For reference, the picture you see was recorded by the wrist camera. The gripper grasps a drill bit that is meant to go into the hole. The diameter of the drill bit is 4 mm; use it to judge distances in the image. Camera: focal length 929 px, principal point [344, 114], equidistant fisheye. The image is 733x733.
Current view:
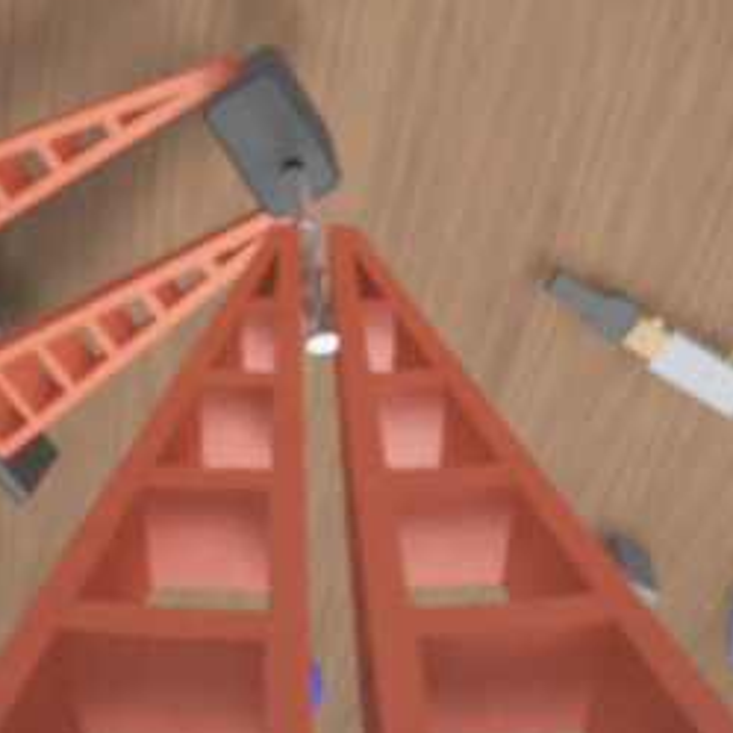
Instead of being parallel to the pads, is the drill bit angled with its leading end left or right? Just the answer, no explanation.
Left
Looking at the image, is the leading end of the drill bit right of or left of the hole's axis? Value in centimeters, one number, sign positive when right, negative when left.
0.01
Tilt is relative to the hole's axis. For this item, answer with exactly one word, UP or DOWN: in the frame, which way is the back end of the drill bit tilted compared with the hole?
DOWN
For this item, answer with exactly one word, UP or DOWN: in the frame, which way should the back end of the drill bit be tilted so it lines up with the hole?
UP
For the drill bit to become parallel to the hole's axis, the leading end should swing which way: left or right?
Right
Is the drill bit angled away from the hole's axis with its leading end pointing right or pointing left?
Left
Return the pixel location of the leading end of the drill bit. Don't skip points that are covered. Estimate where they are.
[294, 177]
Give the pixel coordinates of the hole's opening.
[293, 170]
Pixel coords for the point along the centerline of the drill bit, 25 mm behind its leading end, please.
[304, 232]
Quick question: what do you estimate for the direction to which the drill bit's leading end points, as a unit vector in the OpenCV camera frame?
[-0.11, -0.26, 0.96]
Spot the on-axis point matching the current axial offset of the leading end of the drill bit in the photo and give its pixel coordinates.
[293, 177]
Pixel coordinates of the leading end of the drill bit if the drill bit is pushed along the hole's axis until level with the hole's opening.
[293, 170]
